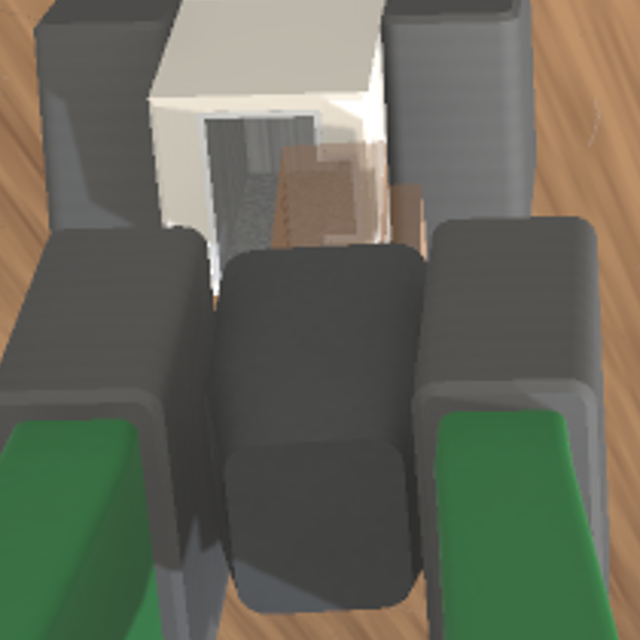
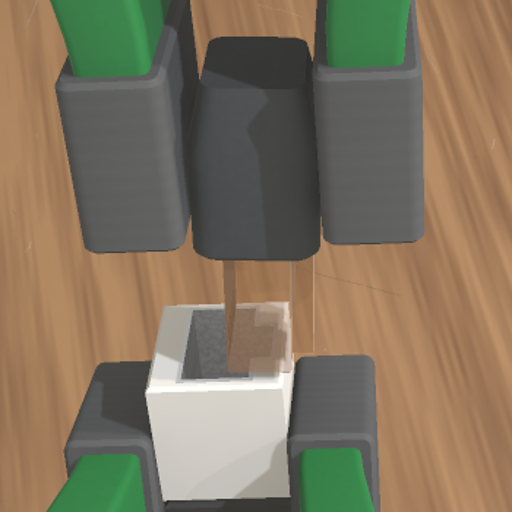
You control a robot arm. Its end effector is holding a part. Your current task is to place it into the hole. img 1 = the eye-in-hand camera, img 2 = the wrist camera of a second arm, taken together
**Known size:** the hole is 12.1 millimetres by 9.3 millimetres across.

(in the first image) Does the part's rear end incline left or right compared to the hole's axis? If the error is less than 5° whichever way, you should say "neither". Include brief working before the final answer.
Tip at (340, 219)
30 mm back along its center line: (321, 492)
If it were straight, that would be at (290, 491)
The difference has a component of 31.2 px right
At about 18.19 px/mm, that's 31.2 / 18.19 = 1.7 mm
Its rear end leans asin(1.7 / 30) = 3° that way, so its tip points left
=> neither
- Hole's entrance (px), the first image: (266, 199)
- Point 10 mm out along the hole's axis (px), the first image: (247, 278)
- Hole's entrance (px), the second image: (219, 342)
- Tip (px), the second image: (263, 338)
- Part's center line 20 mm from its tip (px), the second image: (258, 181)
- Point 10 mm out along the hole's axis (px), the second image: (210, 267)
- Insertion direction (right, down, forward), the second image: [0.04, 0.85, 0.52]
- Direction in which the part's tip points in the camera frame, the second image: [-0.02, 0.85, 0.53]
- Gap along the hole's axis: 1.1 mm
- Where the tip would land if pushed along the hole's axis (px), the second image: (263, 347)
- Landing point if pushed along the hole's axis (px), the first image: (341, 211)
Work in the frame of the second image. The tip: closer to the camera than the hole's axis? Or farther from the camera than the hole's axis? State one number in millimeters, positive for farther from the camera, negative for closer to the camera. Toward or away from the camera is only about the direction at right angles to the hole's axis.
-1.7
